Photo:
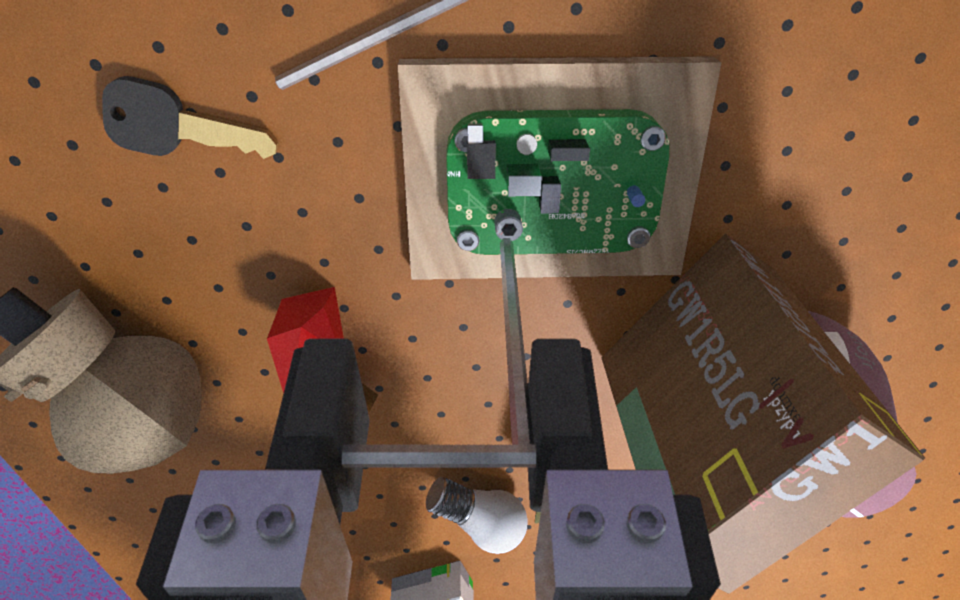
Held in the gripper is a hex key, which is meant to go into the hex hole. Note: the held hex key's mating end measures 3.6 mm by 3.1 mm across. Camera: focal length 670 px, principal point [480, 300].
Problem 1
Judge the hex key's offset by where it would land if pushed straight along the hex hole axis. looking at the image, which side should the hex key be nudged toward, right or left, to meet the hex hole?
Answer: right
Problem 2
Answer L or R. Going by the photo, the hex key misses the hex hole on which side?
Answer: L
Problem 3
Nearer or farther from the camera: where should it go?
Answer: nearer
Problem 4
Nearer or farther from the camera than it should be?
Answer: farther
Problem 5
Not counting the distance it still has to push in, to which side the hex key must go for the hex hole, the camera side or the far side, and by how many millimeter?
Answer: To the camera side, 1.0 mm.
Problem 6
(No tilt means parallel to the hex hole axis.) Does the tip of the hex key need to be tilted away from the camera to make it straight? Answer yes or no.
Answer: no
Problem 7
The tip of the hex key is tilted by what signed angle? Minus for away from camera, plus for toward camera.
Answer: -4°
